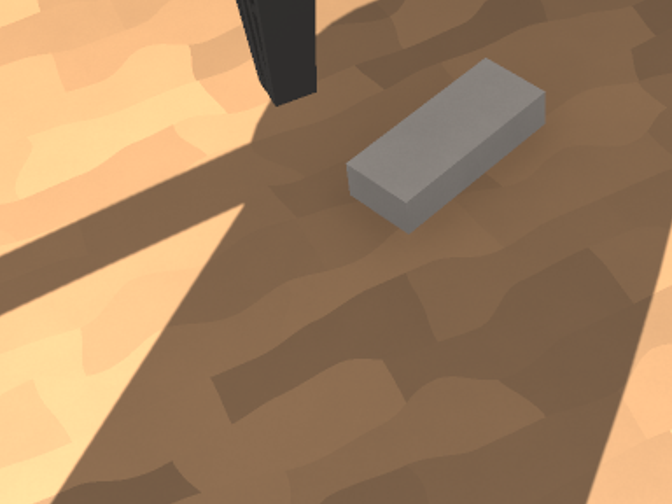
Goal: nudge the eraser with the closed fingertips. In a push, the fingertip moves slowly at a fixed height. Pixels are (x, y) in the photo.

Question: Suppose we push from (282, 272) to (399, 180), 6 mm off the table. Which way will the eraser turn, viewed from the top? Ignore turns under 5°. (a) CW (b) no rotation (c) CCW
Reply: b
